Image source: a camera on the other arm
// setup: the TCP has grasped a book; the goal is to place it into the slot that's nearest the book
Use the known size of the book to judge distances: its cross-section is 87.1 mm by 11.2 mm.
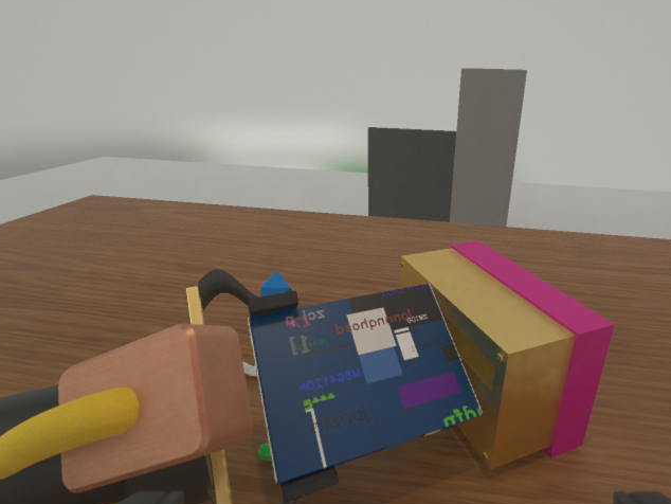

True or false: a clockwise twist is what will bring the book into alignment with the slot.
False
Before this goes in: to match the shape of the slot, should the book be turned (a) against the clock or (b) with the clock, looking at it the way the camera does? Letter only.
a
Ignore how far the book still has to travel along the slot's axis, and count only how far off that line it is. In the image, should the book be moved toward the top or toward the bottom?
Top
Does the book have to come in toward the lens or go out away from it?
out
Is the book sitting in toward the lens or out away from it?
in
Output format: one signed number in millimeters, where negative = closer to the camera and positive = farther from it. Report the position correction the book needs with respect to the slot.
2.5
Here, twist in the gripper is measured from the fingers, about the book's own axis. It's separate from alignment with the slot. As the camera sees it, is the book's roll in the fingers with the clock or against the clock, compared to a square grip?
against the clock
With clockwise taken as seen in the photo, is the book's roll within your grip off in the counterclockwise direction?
Yes
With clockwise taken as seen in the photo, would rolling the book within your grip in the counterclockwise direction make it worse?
Yes
